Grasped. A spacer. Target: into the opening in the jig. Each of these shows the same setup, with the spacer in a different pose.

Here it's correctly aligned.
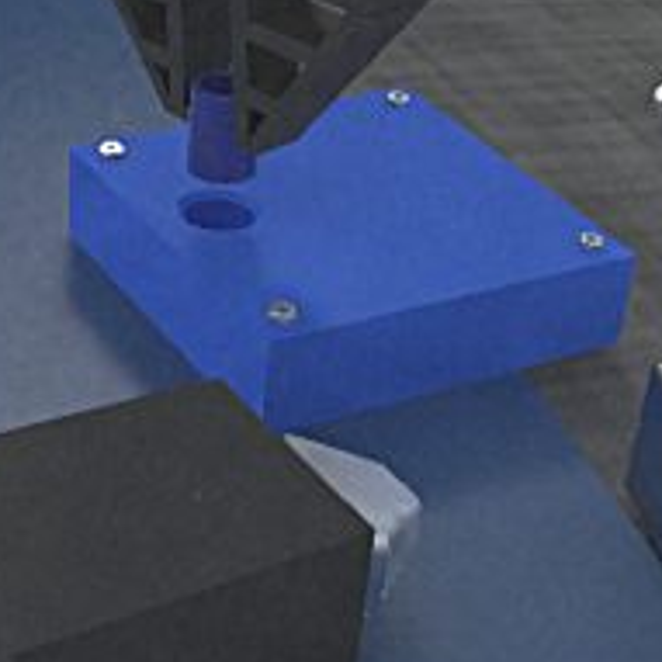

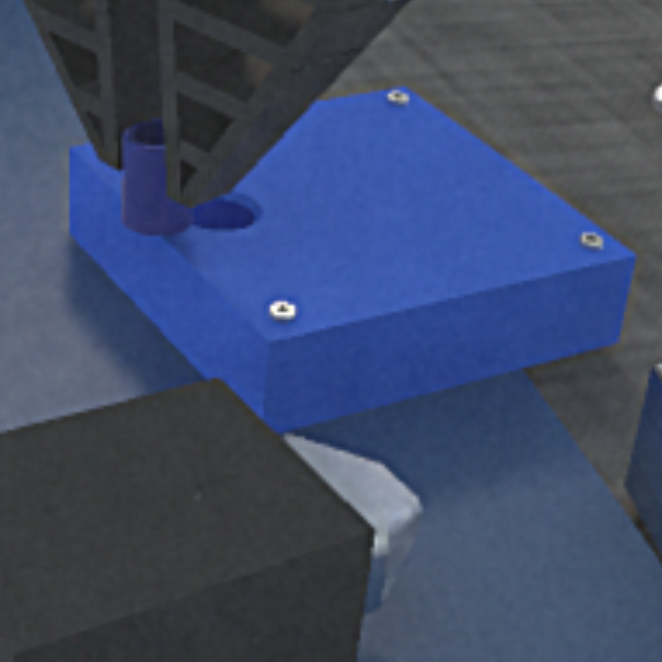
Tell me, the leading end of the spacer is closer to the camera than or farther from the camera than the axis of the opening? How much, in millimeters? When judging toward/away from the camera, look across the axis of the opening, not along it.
closer, 9 mm
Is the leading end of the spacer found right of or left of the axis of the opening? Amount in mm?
left, 10 mm
